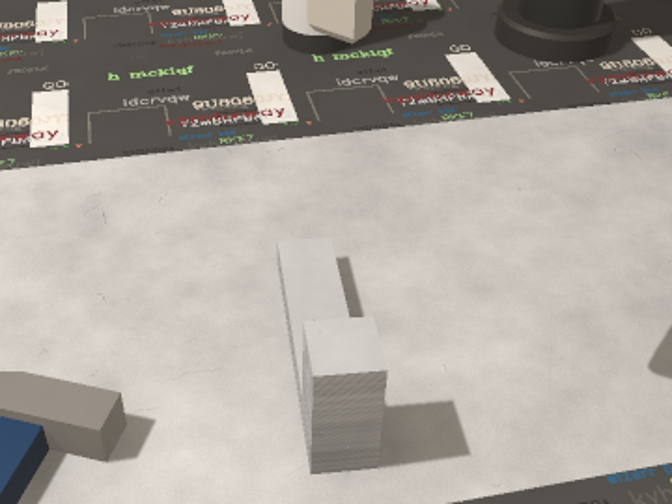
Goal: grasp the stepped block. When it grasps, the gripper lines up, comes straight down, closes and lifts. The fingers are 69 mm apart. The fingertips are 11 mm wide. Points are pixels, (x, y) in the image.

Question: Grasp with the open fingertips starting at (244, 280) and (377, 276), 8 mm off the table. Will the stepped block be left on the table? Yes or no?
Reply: No
